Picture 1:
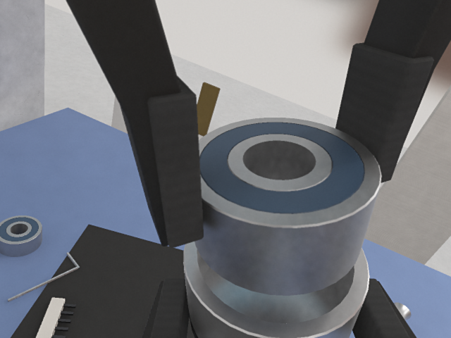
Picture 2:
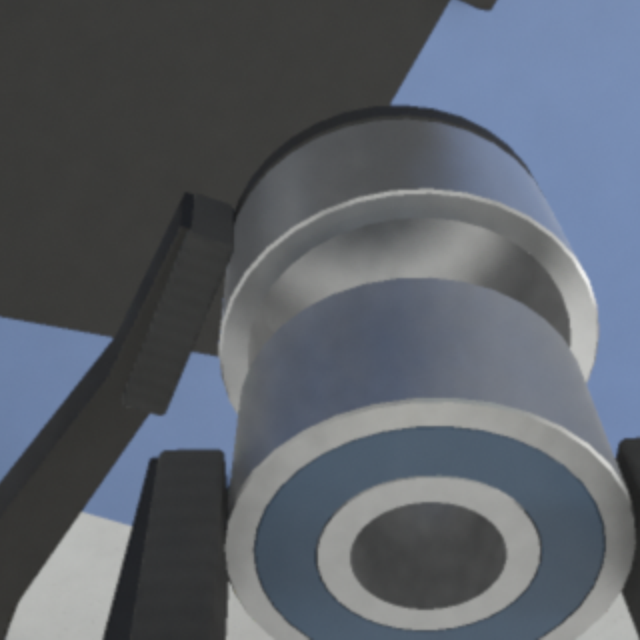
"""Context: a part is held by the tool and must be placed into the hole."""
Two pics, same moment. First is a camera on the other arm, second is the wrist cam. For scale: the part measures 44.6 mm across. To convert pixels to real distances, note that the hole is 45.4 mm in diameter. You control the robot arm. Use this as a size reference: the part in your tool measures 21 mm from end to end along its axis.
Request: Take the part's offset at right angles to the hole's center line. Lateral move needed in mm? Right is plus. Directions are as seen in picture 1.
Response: 1 mm

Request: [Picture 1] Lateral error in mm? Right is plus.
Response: -1 mm

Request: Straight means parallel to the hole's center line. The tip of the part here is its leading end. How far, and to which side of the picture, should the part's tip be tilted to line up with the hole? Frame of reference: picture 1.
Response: 2° to the left

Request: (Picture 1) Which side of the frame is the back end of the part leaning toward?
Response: Left

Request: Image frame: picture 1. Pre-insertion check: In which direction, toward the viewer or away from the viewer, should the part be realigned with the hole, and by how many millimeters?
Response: Away from the viewer, 1 mm
